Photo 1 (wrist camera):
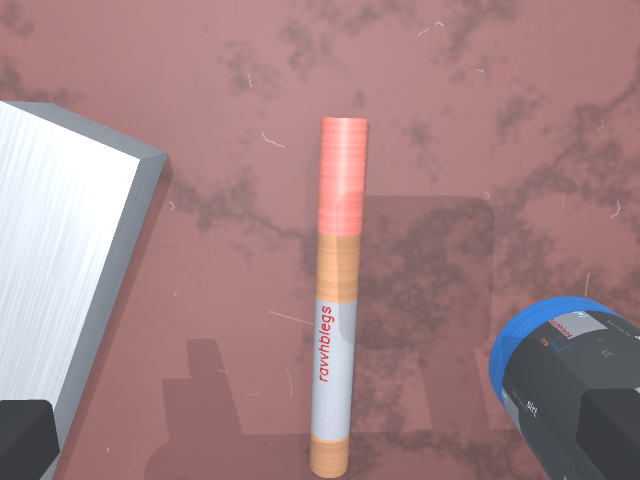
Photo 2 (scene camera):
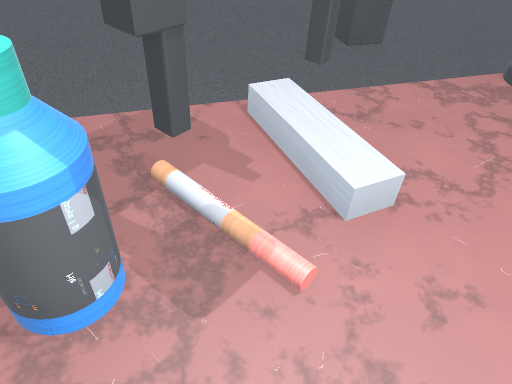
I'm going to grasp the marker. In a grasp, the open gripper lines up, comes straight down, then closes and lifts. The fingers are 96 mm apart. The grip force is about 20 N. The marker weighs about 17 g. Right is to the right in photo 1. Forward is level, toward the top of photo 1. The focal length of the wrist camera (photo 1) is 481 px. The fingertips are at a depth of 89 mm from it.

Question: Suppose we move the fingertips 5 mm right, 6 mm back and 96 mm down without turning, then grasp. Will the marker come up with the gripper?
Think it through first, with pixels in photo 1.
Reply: Open fingertips: [203, 282] and [455, 278]
Their height above the table: 5 mm
Way in: clear.
The fingers overlap it by 11 mm from their tips.
Width at the pads: 15 mm
Once gripped, the pads press on it head-on.
Weight: about 17 g
Center of mass: [335, 306], 9 mm horizontally from the middle of where it's gripped
The pads can hold that.
Answer: Yes

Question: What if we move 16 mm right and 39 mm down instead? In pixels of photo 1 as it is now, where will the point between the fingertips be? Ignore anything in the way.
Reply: [379, 330]

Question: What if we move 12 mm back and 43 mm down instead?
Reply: [317, 363]

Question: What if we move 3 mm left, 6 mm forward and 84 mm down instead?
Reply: [306, 261]
